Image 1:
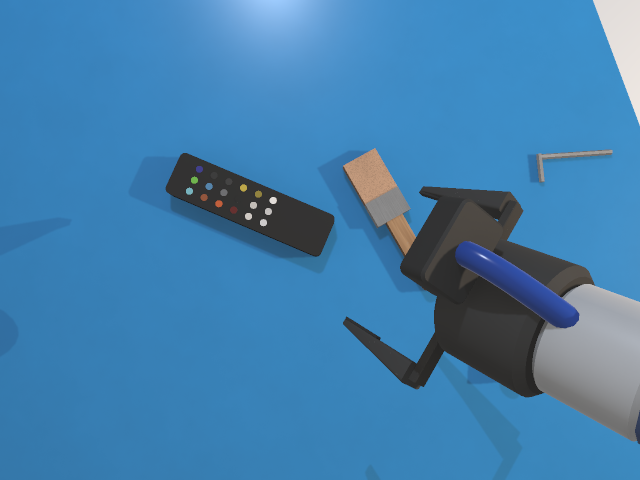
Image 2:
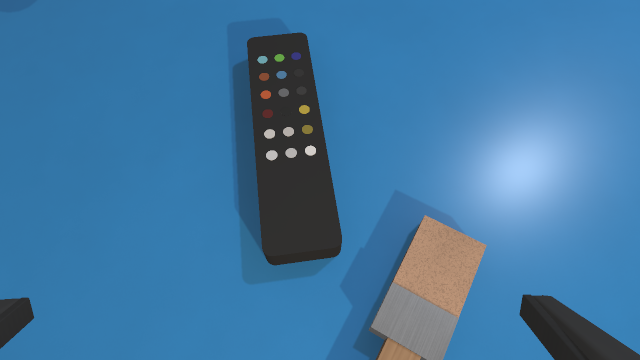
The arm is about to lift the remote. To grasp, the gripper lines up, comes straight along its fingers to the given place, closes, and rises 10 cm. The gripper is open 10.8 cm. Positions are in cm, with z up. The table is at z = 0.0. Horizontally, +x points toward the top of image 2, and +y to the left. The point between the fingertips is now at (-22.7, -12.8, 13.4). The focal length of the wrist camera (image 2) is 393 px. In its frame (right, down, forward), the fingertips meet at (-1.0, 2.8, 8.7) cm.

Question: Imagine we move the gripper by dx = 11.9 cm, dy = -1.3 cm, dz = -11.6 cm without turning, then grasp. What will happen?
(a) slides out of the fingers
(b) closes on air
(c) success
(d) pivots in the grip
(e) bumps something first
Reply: c

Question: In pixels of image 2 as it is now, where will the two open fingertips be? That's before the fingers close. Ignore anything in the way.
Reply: (240, 144) and (413, 142)

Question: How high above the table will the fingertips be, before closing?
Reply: 1.7 cm

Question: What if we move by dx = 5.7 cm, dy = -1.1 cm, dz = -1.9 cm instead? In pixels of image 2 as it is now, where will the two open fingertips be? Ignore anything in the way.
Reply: (161, 140) and (486, 137)

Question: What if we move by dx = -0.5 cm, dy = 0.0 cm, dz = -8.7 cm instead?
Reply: (166, 358) and (428, 356)
